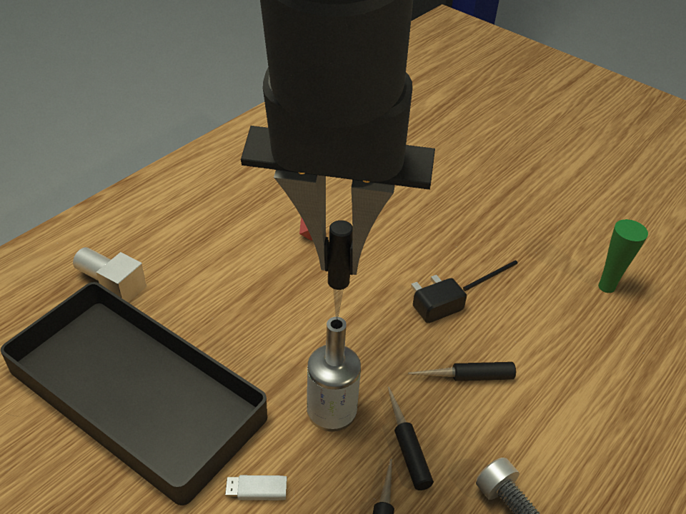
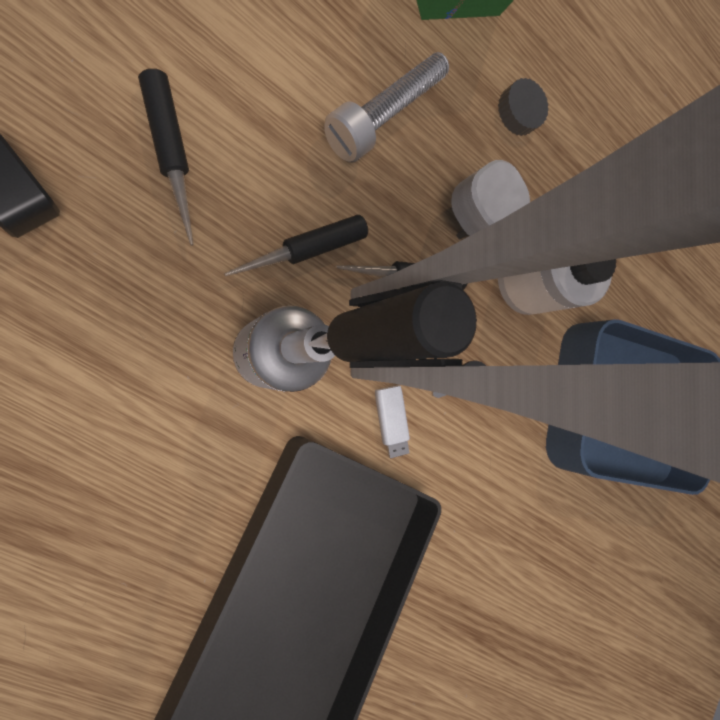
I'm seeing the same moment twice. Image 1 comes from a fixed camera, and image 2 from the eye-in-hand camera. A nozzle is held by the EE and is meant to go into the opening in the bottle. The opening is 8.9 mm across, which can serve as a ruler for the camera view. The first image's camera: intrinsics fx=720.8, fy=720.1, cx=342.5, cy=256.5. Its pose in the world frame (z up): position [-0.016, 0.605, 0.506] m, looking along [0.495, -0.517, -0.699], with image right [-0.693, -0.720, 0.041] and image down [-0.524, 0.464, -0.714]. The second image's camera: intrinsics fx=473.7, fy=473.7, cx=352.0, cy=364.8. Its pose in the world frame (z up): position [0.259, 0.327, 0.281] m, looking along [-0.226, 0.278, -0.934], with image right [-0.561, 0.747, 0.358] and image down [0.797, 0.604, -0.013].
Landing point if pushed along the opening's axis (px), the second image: [310, 344]
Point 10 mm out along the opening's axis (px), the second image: [330, 341]

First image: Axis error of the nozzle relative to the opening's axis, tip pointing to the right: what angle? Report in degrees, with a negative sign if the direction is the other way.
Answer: 0
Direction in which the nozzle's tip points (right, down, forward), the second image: [-0.38, 0.01, 0.93]
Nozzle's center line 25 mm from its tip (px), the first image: [337, 296]
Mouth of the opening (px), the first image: [336, 324]
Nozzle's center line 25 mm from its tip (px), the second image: [333, 340]

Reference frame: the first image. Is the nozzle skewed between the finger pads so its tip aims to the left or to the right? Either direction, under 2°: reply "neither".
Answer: neither
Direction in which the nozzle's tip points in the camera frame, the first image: [-0.04, 0.70, 0.72]
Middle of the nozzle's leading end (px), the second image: [310, 344]
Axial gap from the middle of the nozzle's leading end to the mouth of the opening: 0.02 cm
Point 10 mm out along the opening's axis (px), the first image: [337, 315]
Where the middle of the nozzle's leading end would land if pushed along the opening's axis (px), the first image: [336, 319]
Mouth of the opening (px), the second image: [322, 342]

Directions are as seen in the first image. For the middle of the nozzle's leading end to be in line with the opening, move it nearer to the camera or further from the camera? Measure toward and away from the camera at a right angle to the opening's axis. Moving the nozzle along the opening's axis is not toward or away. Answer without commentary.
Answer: Nearer
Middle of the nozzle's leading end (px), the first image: [336, 319]

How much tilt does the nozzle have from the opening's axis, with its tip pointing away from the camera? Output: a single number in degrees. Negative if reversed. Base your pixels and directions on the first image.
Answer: 1

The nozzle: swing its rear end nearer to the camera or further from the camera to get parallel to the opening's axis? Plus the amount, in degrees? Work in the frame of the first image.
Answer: 1° further
